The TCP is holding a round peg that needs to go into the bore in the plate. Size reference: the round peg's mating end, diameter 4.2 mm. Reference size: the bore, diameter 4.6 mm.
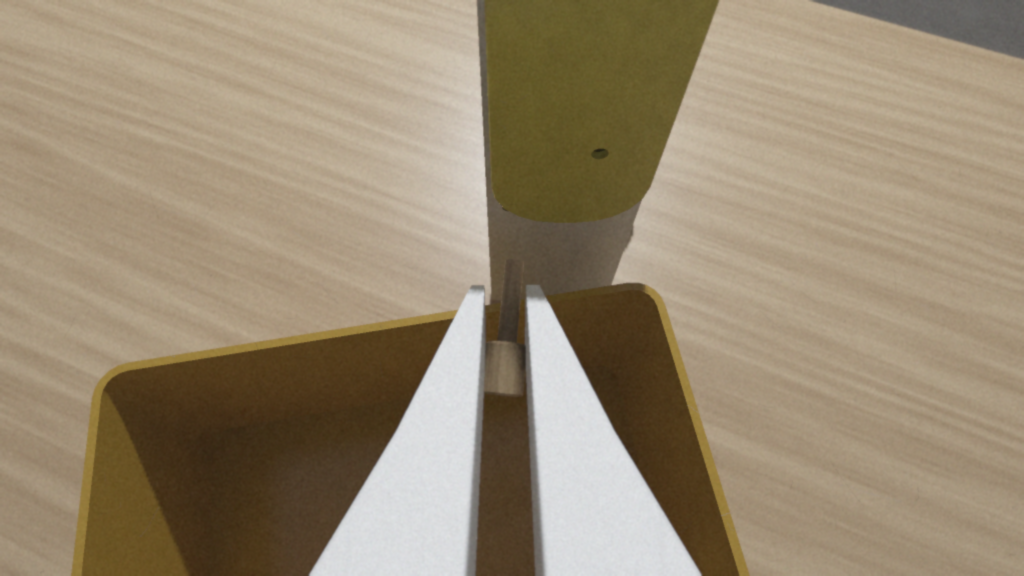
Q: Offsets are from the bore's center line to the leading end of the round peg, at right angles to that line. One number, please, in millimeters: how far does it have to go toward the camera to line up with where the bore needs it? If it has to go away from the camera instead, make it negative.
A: -14 mm

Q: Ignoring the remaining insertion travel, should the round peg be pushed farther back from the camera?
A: Yes.

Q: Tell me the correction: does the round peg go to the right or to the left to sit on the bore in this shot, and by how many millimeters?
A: To the right, 21 millimeters

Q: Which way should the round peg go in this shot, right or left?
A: It should go right.

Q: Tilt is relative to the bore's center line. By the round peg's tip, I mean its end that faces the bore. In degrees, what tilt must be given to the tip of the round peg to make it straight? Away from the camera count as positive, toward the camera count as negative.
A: +15°

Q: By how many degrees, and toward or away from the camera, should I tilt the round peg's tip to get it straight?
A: 15 degrees, away from the camera.

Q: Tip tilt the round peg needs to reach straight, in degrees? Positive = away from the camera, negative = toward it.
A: +15°

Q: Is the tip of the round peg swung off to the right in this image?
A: Yes.

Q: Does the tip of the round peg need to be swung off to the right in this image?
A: No.
